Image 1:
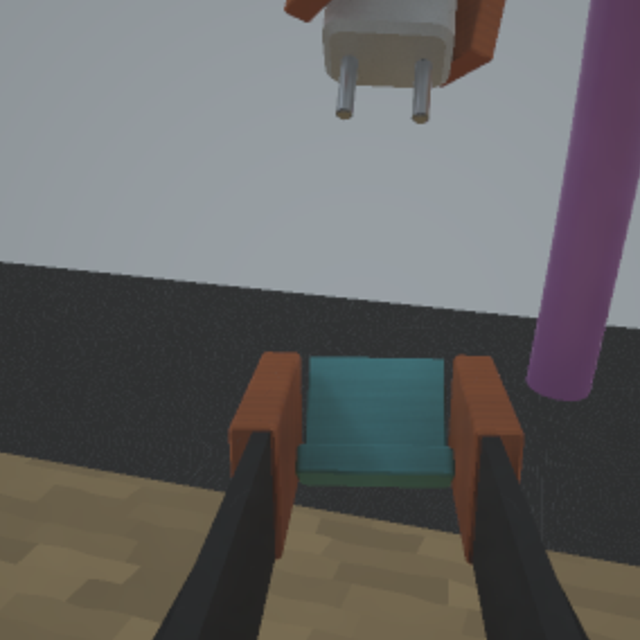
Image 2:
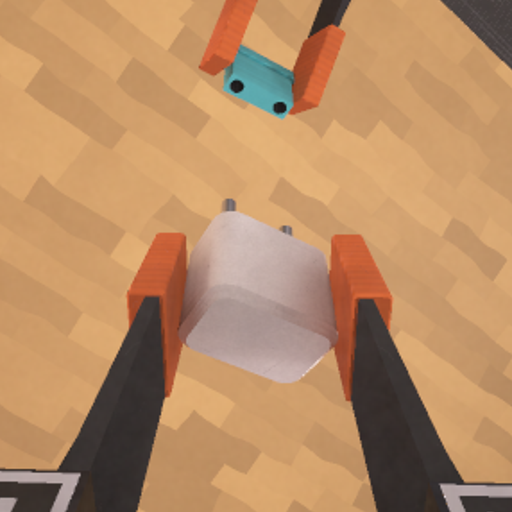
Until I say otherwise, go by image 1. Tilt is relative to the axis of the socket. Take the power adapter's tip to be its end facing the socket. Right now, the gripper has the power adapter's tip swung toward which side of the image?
Left

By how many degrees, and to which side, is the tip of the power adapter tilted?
3° to the left

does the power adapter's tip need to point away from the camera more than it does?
no

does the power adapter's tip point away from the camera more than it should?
yes

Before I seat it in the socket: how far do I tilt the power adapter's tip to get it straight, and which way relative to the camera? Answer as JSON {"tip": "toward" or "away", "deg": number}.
{"tip": "toward", "deg": 6}
